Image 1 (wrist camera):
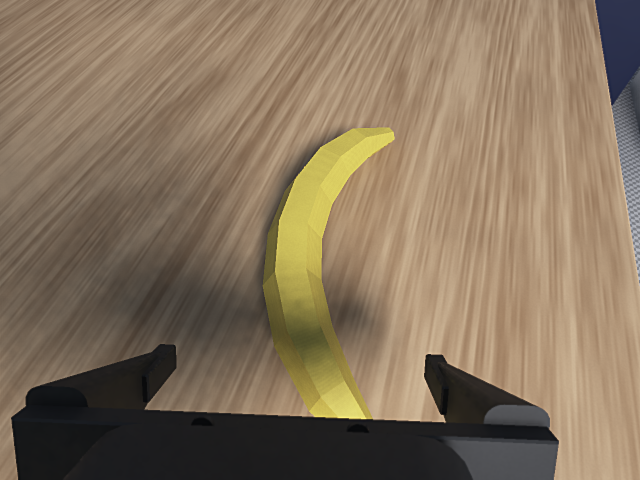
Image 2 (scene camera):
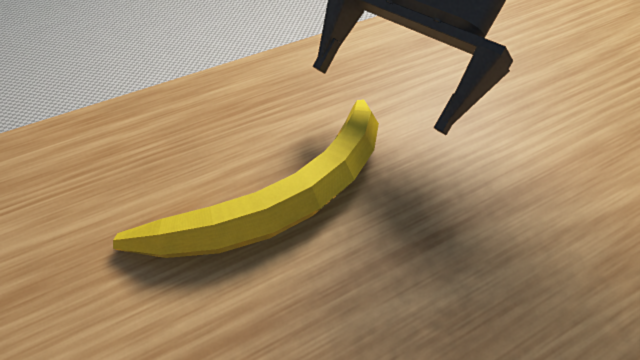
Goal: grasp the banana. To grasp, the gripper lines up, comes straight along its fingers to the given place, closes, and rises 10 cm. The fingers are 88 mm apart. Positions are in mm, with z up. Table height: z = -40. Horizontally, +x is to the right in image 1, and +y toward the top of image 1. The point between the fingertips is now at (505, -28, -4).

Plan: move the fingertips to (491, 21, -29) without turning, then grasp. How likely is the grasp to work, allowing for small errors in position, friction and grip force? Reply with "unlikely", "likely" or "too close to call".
likely

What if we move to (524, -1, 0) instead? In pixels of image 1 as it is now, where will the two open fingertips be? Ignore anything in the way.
(237, 284) and (465, 291)

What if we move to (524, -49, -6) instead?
(223, 422) and (492, 433)
